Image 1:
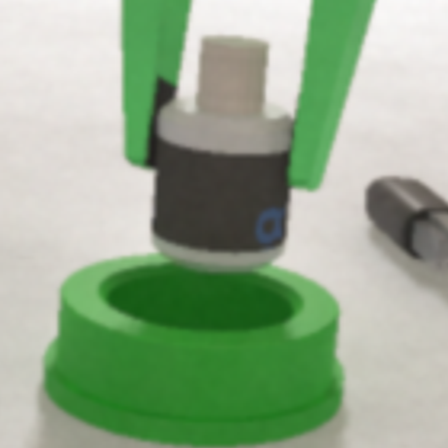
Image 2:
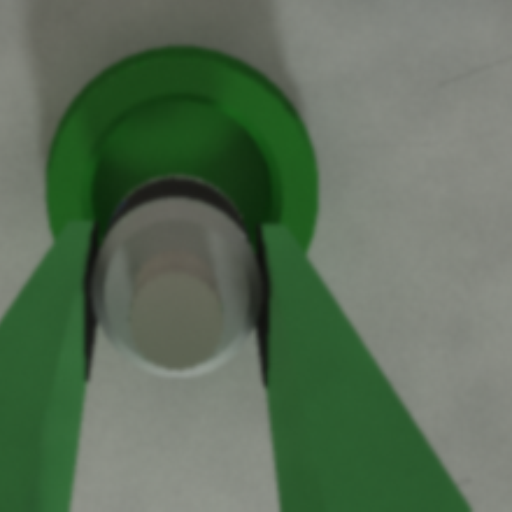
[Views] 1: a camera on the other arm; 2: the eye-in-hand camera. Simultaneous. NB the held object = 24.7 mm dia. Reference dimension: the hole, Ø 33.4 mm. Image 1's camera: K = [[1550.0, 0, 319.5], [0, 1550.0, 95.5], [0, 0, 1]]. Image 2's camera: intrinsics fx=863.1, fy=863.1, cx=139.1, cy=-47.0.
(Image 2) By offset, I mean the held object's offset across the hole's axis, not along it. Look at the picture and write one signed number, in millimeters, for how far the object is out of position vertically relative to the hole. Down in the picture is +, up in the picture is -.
+7.7 mm

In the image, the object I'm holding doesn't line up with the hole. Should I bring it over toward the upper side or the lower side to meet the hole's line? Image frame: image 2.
upper

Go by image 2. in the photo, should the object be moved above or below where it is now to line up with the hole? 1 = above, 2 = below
1

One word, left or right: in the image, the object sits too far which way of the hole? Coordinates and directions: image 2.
left
